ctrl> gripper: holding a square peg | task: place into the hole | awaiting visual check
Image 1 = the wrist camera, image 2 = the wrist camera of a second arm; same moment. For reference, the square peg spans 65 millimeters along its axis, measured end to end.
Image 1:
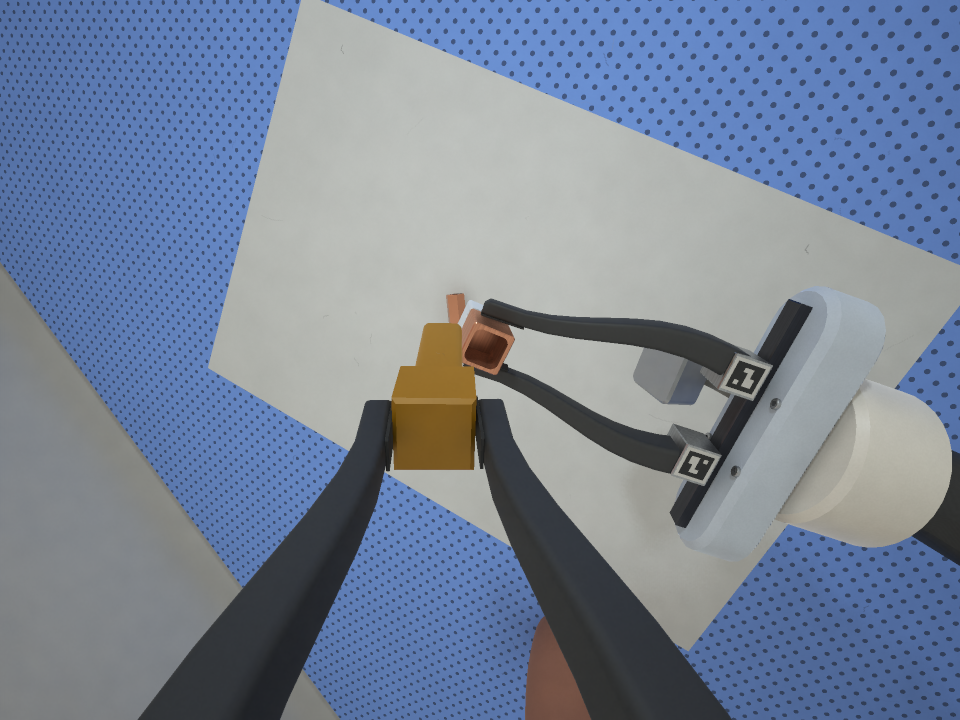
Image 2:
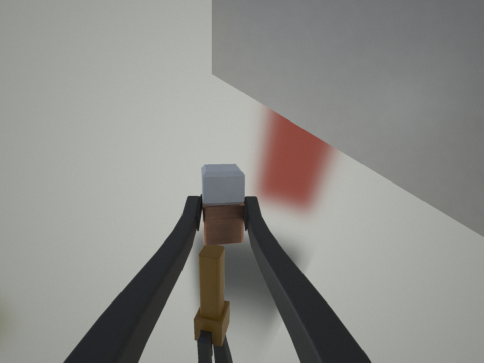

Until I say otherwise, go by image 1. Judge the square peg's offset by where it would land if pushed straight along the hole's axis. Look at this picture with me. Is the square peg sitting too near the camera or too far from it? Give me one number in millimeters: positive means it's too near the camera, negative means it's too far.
+15 mm

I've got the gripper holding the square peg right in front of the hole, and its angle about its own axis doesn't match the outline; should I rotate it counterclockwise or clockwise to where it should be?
Rotate it 23° clockwise.

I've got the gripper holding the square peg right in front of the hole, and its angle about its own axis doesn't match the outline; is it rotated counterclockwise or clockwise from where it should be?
It's rotated 23° counterclockwise from where it should be.

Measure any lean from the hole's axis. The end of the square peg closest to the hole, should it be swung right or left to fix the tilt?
It should be swung left.

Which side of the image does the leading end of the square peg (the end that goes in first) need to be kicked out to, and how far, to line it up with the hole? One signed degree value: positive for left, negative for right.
3°

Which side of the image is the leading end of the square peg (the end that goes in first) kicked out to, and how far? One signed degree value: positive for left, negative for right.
-3°

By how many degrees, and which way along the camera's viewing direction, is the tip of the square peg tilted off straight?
2° away from the camera

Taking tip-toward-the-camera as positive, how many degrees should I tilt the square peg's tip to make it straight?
2 degrees

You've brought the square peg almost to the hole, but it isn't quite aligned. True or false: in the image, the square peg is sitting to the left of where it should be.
True
